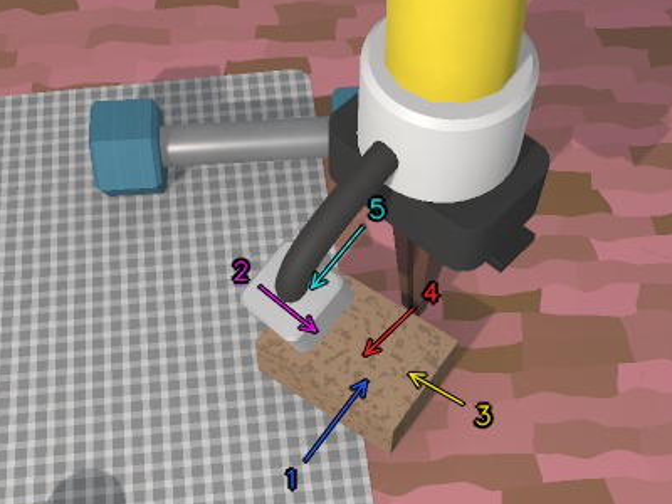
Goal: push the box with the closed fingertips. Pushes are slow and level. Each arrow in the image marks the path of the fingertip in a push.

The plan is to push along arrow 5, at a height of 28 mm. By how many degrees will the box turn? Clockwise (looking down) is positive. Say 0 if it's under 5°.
-16
